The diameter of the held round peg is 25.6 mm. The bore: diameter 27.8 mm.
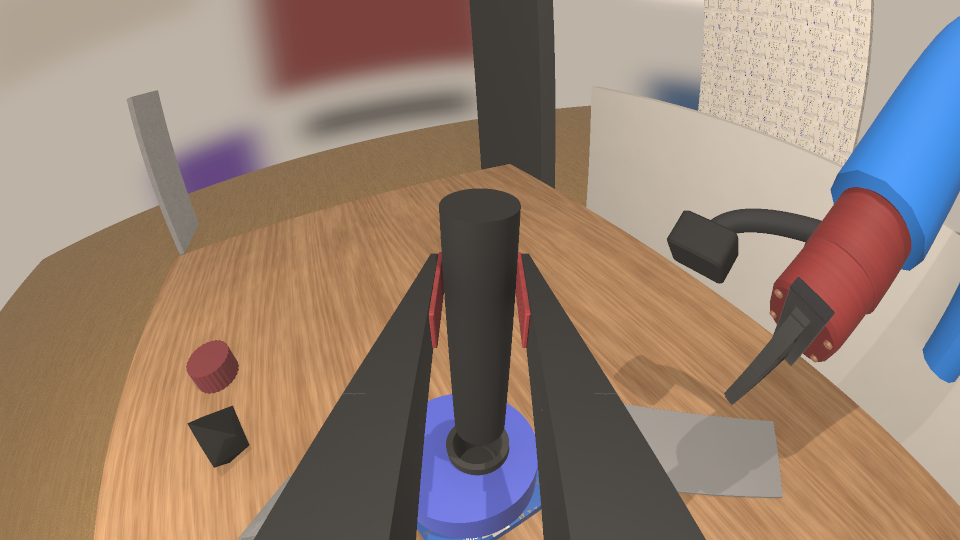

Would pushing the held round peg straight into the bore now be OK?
Not yet. Swing the held round peg's upper end 3.7 degrees to the left, pivoting on its bottom. Move the held round peg 2.6 mm to the left. Then push it straight in.

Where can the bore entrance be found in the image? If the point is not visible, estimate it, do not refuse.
(477,442)

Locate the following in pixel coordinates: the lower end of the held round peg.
(479,424)

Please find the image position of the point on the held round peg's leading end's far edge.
(477,404)

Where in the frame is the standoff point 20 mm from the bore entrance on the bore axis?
(474,423)

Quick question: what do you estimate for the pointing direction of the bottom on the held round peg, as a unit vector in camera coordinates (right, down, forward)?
[0.00, 0.83, 0.55]

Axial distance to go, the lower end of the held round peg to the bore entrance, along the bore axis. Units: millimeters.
19.5 mm

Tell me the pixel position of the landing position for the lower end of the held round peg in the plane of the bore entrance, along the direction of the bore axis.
(482,442)

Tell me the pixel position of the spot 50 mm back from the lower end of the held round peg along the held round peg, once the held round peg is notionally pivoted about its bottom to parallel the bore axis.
(472,360)

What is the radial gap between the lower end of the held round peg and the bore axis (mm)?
2.6 mm
